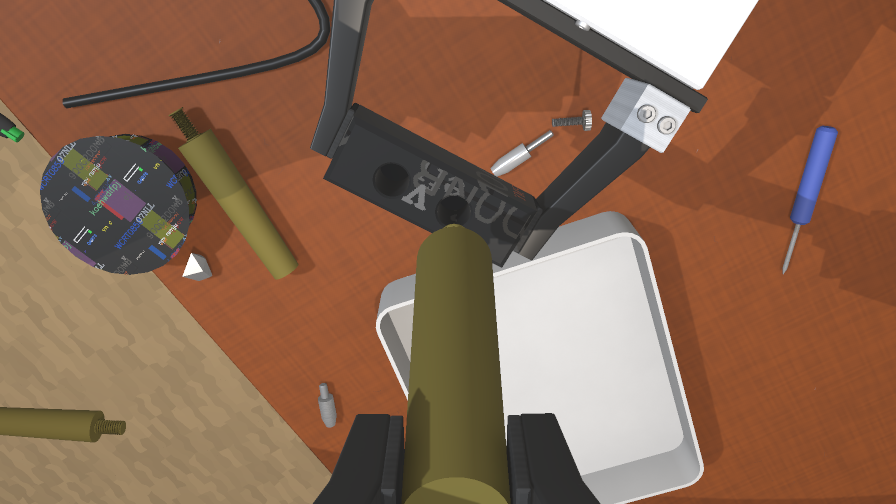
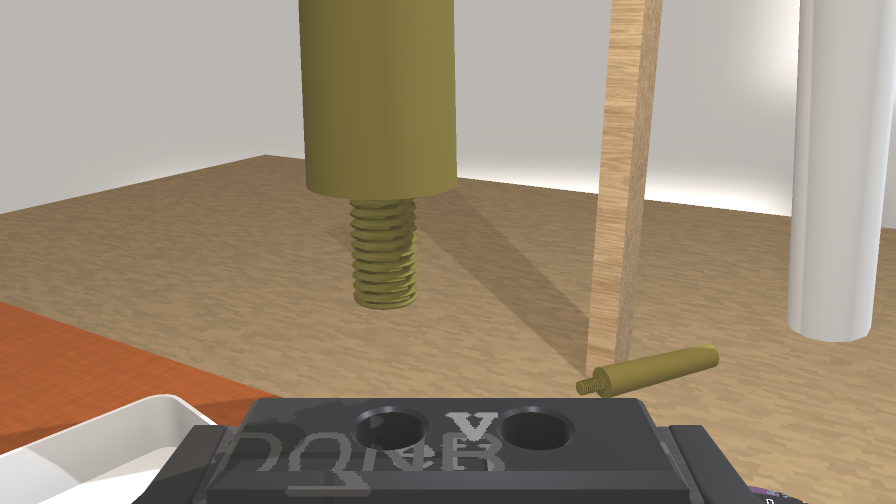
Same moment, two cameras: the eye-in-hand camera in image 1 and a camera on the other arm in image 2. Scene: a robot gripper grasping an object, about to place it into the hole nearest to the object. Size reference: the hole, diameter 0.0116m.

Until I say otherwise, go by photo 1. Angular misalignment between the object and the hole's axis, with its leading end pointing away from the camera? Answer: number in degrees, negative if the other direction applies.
0
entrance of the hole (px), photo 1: (454, 212)
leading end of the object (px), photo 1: (454, 237)
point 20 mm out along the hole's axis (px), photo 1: (454, 234)
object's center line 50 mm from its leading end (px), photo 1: (454, 316)
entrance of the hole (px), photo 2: (389, 427)
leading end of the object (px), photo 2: (385, 298)
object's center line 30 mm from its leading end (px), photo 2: (379, 98)
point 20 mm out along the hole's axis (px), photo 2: (386, 313)
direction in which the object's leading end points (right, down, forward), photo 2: [0.00, 0.95, 0.30]
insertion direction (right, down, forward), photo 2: [0.00, 0.95, 0.30]
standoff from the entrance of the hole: 22.6 mm
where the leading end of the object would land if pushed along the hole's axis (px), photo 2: (389, 427)
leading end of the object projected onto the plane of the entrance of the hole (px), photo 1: (454, 212)
